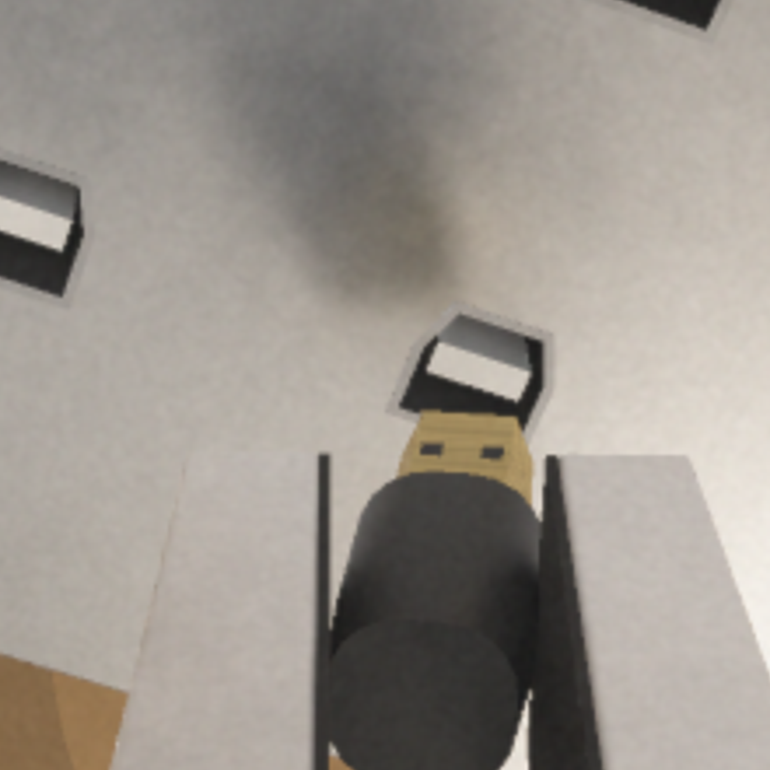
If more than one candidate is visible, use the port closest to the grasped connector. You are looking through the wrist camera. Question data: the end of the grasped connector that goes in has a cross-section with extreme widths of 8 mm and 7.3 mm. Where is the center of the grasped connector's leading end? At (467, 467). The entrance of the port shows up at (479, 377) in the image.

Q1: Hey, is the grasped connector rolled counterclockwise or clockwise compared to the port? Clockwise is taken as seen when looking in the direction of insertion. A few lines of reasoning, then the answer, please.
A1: Across its tip, its midline runs from (402, 462) to (533, 471)
Matched to the port, that would run from (406, 443) to (528, 491)
So it's rolled about 20° counterclockwise
=> Counterclockwise

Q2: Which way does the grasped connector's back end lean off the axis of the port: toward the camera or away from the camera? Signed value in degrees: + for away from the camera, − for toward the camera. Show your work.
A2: Tip at (467, 467)
20 mm back along its center line: (437, 622)
If it were straight, that would be at (487, 644)
The difference has a component of 25.3 px toward the camera
At about 15.79 px/mm, that's 25.3 / 15.79 = 1.6 mm
Its back end leans asin(1.6 / 20) = 5° that way, so its tip points away from the camera
=> -5

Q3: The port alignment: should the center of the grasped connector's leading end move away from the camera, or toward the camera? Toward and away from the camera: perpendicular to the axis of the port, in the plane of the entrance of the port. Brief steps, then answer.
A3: Tip at (467, 467), port at (479, 377)
Gap along the axis ≈ 10.0 mm
Pushed straight in, it lands at (459, 393)
Its miss has a component of 13.5 px away from the camera
Scale that way ≈ 13.84 px/mm
Offset = 13.5 / 13.84 = 1.0 mm
=> Toward
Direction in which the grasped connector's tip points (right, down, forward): [0.15, -0.41, 0.90]
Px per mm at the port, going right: 15.6
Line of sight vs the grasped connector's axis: 25°
